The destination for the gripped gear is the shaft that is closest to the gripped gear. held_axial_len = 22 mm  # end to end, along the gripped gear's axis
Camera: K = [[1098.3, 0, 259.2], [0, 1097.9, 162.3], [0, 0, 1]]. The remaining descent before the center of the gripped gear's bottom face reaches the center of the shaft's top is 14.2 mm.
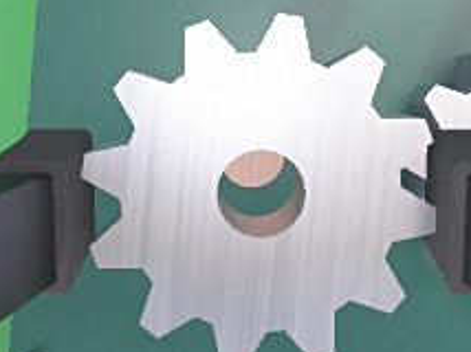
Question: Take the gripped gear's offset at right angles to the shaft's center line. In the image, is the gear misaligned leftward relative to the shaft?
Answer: No
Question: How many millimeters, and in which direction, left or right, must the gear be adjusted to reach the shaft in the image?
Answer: 1 mm, left
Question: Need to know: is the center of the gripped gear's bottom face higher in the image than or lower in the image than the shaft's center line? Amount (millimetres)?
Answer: Lower, 3 mm
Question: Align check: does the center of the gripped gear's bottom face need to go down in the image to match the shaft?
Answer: No
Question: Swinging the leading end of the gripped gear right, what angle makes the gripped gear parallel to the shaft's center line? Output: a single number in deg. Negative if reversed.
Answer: 1.3
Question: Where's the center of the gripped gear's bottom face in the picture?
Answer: (256, 178)
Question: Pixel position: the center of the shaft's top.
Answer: (251, 154)
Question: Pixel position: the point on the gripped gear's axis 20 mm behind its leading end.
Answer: (260, 192)
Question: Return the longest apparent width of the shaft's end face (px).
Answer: 65 px
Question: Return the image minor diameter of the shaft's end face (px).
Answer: 64 px
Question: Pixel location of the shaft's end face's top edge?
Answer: (251, 122)
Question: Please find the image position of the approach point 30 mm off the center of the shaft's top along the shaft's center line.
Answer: (252, 168)
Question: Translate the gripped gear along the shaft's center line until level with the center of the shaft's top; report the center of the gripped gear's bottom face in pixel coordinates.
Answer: (255, 171)
